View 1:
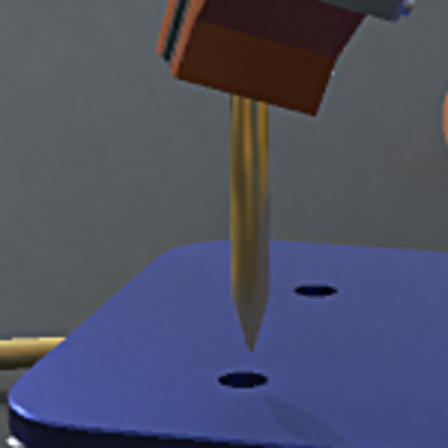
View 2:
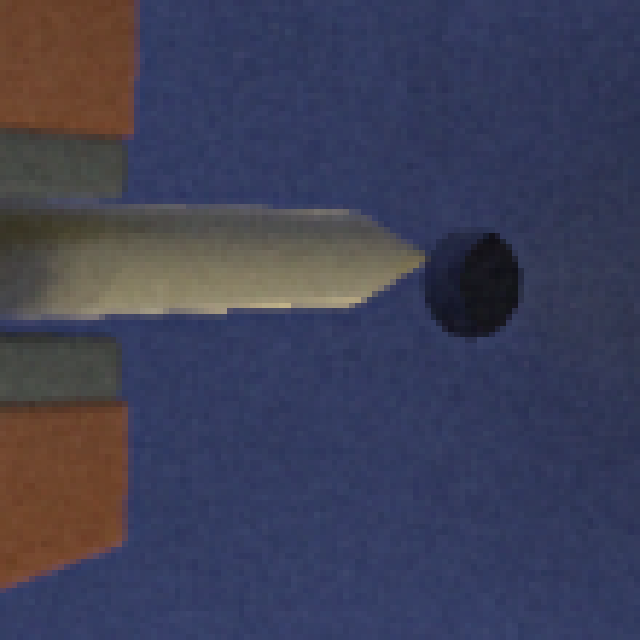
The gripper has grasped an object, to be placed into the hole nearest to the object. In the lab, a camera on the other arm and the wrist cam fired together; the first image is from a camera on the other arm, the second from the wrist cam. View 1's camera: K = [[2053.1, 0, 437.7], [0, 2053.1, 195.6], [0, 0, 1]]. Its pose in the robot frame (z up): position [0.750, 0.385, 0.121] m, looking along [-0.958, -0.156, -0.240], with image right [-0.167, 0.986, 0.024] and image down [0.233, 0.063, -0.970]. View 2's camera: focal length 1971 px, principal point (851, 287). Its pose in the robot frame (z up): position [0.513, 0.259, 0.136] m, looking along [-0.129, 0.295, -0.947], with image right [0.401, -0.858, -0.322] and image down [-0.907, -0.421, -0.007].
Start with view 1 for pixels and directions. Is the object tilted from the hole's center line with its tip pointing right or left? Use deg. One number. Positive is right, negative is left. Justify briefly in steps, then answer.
Tip at (250, 350)
30 mm back along its center line: (249, 136)
If it were straight, that would be at (251, 137)
The difference has a component of 1.6 px left
At about 7.49 px/mm, that's 1.6 / 7.49 = 0.2 mm
Its tail end leans asin(0.2 / 30) = 0° that way
Answer: 0
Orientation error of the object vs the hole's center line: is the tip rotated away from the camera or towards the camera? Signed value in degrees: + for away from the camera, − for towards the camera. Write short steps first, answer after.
Tip at (250, 350)
30 mm back along its center line: (249, 136)
If it were straight, that would be at (251, 137)
The difference has a component of 1.1 px away from the camera
At about 1.59 px/mm, that's 1.1 / 1.59 = 0.7 mm
Its tail end leans asin(0.7 / 30) = 1° that way, so its tip points towards the camera
Answer: -1
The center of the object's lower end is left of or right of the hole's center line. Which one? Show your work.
Tip at (250, 350), hole at (243, 380)
Gap along the axis ≈ 4.7 mm
Pushed straight in, it lands at (250, 383)
Its miss has a component of 7.5 px right
Scale that way ≈ 7.26 px/mm
Offset = 7.5 / 7.26 = 1.0 mm
Answer: Right
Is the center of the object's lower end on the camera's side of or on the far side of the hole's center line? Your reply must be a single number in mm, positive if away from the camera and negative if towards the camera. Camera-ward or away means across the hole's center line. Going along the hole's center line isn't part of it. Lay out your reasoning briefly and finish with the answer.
View 1: tip at (250, 350), hole at (243, 380)
View 2: tip at (420, 257), hole at (471, 283)
Let g be the gap along the axis, d the offset away from view 1's camera, and s the offset to the right in view 1
s ≈ 1.0 mm
In view 1 it looks 4.0 mm out along the axis: 0.95 g + 0.33 d = 4.0
In view 2 it looks -1.5 mm across the axis (down is positive): 0.99 d - 0.16 s = -1.5
Solving: g = 4.7 mm, d = -1.4 mm
Answer: -1.4
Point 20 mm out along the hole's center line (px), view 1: (243, 240)
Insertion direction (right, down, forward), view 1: [-0.02, 0.97, 0.24]
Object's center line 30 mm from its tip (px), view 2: (74, 259)
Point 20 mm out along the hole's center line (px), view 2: (279, 279)
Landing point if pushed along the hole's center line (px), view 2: (460, 258)
